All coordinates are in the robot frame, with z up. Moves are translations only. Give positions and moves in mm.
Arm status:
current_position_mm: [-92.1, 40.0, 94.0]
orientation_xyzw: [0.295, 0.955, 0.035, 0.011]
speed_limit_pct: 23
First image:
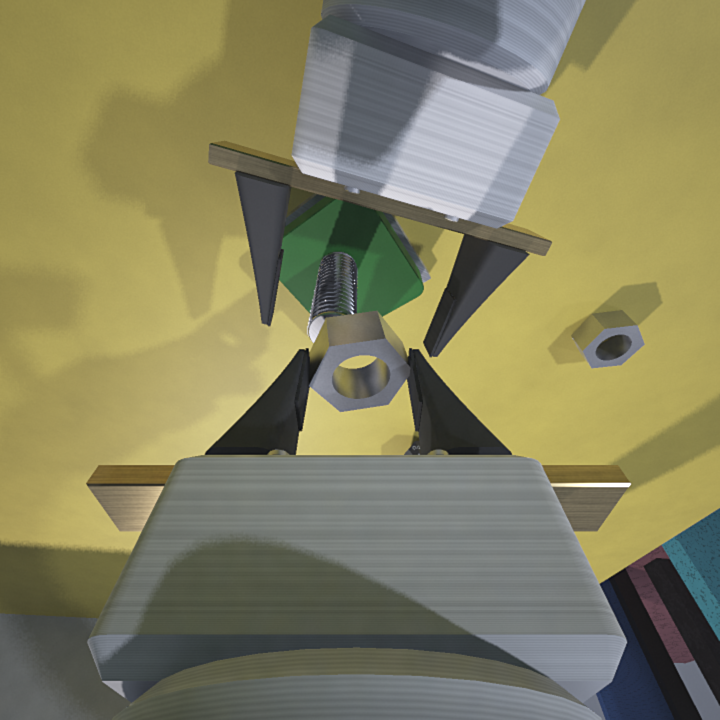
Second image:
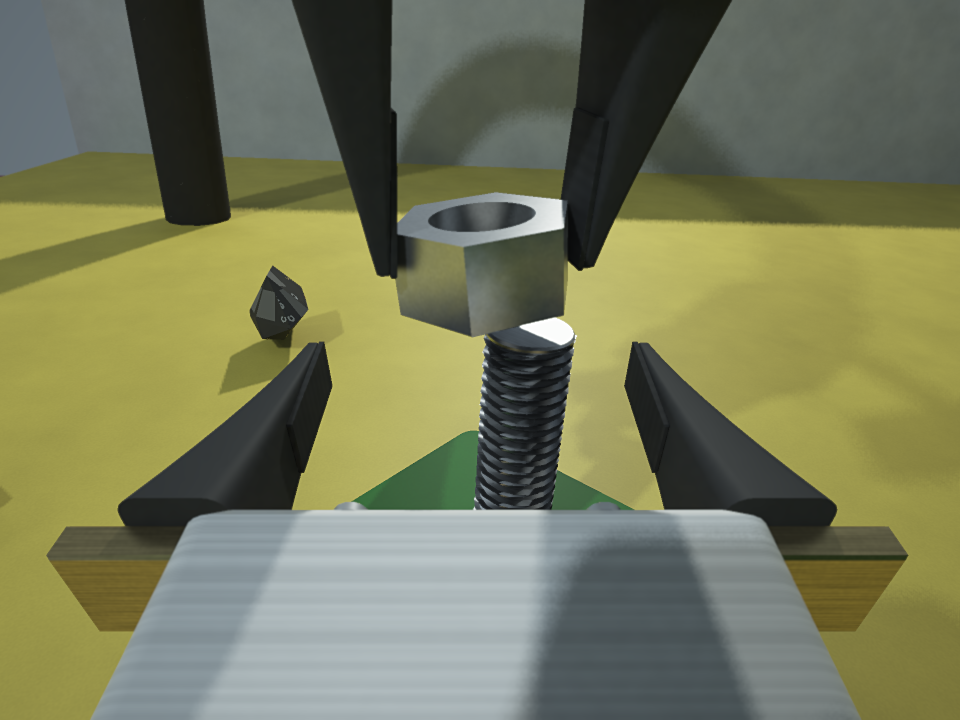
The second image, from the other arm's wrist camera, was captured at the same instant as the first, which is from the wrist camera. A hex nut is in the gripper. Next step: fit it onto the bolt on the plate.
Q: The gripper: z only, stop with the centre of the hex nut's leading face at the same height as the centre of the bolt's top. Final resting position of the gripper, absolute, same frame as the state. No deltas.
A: [-92.1, 40.0, 87.1]
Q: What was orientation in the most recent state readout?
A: [0.295, 0.955, 0.035, 0.011]
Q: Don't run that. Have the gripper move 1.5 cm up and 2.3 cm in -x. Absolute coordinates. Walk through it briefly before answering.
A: Now at [-92.1, 40.0, 94.0]
Move by [-23.0, 0.0, 15.0]
x: -92.1 - 23.0 = -115.1
y: 40.0 + 0.0 = 40.0
z: 94.0 + 15.0 = 109.0
=> [-115.1, 40.0, 109.0]
